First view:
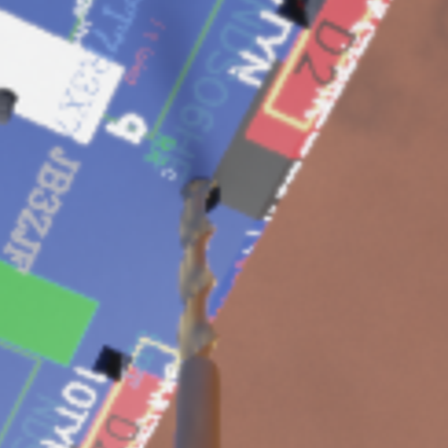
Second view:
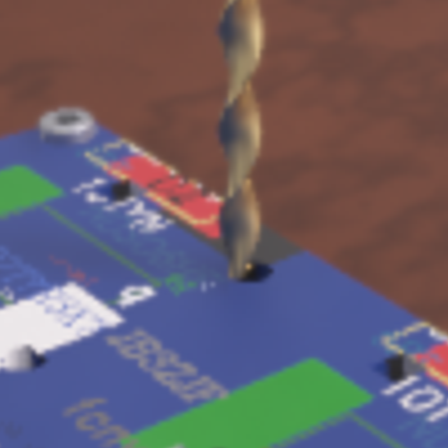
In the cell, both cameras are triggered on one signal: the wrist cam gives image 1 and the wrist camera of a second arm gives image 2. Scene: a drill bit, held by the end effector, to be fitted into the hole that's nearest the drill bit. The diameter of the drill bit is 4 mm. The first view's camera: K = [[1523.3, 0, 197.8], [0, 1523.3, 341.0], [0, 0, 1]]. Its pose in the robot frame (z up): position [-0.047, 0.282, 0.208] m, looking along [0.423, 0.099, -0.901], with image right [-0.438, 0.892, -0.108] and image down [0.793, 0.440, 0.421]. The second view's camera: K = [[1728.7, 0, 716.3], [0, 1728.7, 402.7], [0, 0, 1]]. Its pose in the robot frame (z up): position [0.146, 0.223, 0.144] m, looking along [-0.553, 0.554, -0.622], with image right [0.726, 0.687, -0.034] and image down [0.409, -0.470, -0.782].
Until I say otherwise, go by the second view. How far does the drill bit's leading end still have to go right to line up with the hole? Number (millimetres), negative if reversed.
+1.1
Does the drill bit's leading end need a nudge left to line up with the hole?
No
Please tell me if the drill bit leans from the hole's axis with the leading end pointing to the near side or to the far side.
Far side
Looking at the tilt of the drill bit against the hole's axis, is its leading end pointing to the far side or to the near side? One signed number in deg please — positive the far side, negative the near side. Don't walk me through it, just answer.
+3.9
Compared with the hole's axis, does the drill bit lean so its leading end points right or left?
Left
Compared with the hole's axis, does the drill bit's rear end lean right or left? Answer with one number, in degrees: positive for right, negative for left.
+6.0
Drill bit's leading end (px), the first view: (197, 187)
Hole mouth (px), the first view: (201, 195)
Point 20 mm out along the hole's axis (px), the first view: (202, 273)
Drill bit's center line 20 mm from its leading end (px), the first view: (197, 287)
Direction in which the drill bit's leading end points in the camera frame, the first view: [0.00, -0.58, 0.82]
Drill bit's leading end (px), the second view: (237, 270)
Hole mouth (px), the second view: (250, 272)
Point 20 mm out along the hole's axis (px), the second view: (228, 84)
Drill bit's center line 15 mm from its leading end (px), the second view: (239, 135)
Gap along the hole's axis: 0.3 mm
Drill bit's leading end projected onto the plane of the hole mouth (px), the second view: (238, 272)
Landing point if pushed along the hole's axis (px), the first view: (197, 186)
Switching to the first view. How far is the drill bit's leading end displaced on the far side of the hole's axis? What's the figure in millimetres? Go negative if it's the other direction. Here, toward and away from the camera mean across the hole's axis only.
-1.1
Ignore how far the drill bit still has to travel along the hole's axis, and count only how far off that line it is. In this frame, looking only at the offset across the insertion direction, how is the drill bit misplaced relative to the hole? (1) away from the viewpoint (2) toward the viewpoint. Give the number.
2
